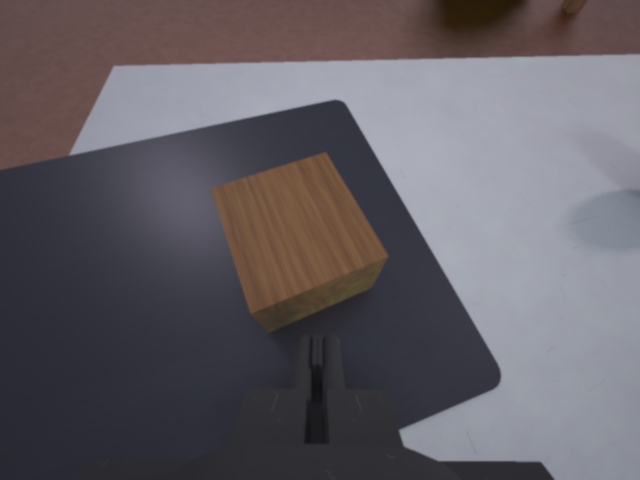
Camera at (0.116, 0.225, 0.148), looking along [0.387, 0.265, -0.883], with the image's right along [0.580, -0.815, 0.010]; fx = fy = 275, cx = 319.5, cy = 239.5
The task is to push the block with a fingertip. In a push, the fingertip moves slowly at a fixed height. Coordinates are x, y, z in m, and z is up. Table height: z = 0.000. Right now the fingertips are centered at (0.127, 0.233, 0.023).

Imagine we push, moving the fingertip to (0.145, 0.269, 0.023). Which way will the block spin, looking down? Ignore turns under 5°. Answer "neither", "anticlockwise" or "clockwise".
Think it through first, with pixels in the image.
The push goes from (317, 349) to (277, 272).
In the image, it goes mostly up.
The center of mass is at (297, 241).
The push's line passes left of the center of mass.
Pushing up, left of the center of mass, turns it clockwise.
Answer: clockwise

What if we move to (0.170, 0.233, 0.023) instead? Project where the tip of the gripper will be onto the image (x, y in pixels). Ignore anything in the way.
(369, 272)

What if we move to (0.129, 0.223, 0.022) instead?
(337, 361)

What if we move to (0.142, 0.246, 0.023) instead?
(312, 303)
